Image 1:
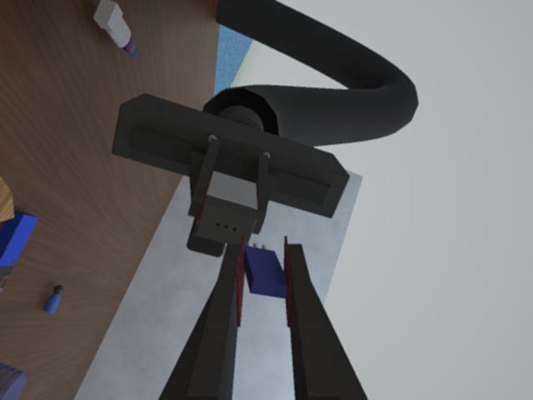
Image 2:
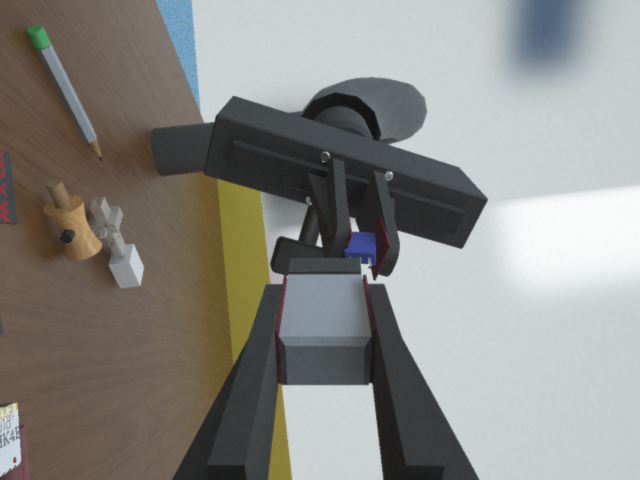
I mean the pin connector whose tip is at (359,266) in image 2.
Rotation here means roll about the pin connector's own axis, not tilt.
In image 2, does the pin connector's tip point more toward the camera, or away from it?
toward
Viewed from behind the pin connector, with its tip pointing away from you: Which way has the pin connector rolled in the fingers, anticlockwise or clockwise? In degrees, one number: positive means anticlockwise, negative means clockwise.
-15
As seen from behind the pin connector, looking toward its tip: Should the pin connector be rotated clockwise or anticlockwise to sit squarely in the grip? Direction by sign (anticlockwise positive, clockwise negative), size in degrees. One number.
15
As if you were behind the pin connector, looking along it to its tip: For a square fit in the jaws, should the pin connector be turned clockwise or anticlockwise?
anticlockwise
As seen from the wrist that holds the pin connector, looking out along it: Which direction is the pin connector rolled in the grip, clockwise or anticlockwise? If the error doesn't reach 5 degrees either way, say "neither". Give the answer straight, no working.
clockwise
